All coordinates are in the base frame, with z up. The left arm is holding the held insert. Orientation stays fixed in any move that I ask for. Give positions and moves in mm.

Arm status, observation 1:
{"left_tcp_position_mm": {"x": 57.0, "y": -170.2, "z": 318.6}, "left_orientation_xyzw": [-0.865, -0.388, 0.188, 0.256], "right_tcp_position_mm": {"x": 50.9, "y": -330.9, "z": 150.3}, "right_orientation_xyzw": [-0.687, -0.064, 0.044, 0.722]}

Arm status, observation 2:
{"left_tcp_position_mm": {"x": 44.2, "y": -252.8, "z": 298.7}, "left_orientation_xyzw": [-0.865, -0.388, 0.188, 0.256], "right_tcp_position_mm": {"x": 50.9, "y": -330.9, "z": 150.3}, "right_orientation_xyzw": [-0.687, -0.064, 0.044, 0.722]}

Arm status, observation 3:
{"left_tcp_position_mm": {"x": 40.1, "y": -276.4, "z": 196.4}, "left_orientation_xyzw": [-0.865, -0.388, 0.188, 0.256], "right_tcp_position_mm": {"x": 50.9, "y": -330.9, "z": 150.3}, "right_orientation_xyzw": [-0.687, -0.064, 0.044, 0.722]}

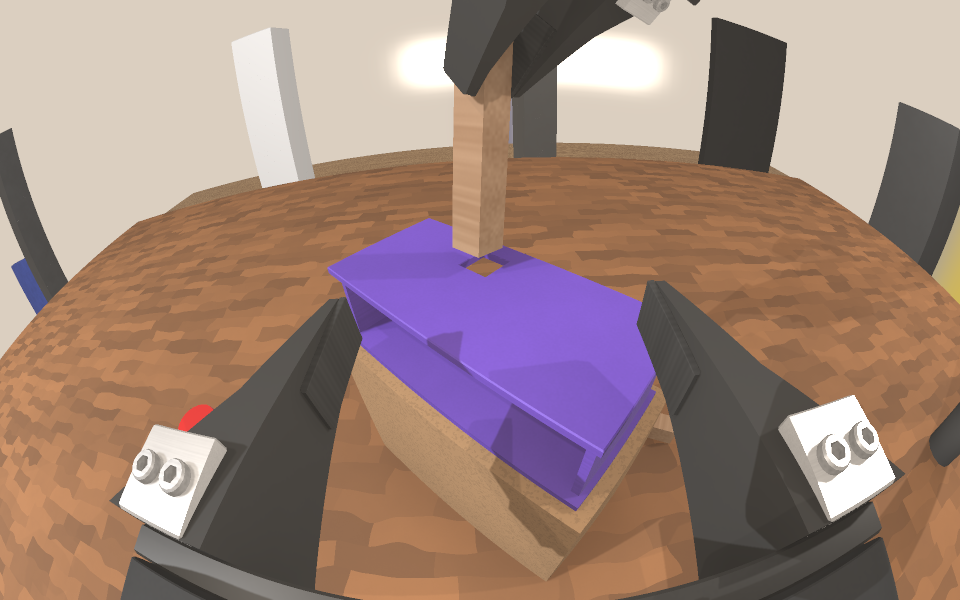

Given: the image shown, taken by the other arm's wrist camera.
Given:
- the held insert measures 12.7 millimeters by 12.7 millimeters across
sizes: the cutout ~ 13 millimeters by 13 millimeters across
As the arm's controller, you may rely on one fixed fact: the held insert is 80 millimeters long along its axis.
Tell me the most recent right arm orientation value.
[-0.687, -0.064, 0.044, 0.722]
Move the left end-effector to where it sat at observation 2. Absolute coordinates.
{"x": 44.2, "y": -252.8, "z": 298.7}
